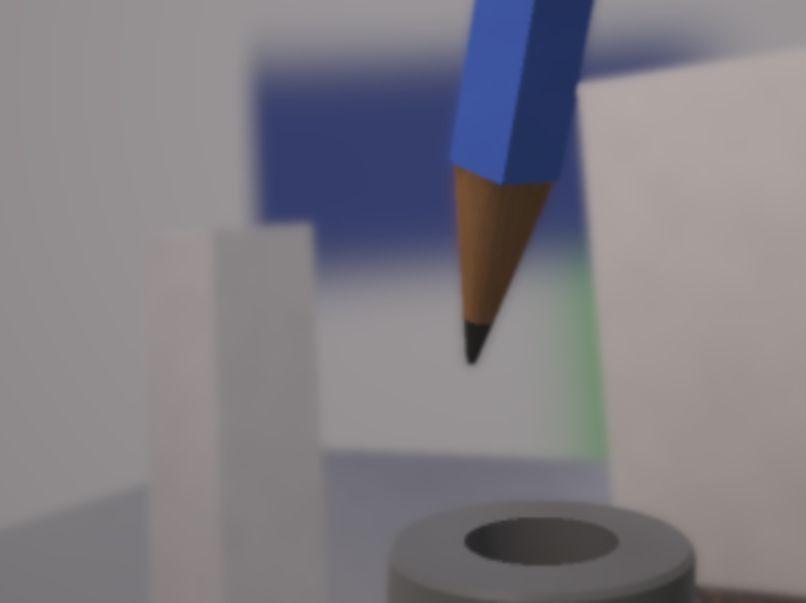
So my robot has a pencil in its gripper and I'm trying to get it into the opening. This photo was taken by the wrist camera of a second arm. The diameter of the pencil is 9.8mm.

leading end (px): (471, 362)
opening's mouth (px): (541, 539)
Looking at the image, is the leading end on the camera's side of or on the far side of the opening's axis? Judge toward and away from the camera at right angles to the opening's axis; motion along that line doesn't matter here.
far side
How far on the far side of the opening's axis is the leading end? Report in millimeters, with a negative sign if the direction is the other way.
+17
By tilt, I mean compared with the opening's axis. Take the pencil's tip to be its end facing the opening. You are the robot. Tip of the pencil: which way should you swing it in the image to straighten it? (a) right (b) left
a
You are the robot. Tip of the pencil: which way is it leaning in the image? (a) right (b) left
b
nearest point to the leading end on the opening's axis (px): (542, 395)
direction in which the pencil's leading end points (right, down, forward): [-0.17, 0.93, 0.33]
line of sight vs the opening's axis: 74°
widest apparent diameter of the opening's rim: 155 px
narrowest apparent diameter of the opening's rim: 48 px
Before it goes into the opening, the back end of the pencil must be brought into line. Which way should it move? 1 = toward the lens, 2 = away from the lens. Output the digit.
2
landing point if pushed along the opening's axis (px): (469, 476)
